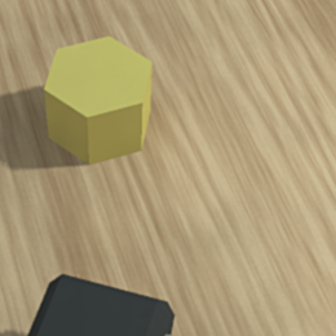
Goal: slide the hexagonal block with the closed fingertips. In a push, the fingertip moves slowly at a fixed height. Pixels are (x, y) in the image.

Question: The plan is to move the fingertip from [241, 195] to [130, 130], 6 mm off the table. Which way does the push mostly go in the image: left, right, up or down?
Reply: left

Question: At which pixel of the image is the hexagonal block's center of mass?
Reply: [99, 100]

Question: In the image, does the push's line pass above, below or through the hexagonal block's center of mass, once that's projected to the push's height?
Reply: Through it

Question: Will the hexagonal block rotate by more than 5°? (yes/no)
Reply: no
